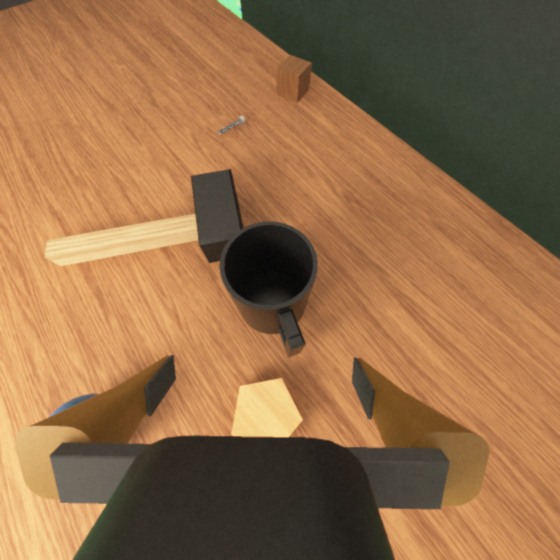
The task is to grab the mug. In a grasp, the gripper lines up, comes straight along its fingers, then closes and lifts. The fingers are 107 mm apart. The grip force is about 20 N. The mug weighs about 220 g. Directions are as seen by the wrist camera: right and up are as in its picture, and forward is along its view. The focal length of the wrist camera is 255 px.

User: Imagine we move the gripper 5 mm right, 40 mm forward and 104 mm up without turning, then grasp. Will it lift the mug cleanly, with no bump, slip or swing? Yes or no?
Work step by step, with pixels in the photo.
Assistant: Open fingertips: (203, 213) and (343, 214)
Their height above the table: 109 mm
Way in: clear.
Between the pads: nothing. They close 12 mm short of it.
Answer: No
